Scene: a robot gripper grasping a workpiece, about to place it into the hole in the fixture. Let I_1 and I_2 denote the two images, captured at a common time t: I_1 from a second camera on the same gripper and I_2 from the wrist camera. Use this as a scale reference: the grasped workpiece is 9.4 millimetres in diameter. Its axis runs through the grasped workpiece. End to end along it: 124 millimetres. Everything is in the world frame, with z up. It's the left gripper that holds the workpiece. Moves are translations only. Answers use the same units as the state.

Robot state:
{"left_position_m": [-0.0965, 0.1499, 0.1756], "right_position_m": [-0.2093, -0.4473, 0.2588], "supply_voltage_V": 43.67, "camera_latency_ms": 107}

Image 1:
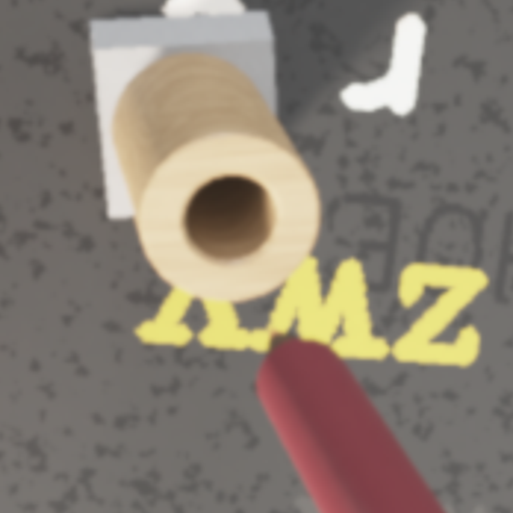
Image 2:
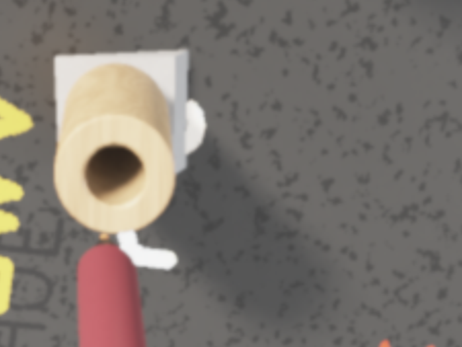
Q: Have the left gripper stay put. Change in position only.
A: [0.0000, 0.0000, 0.0000]
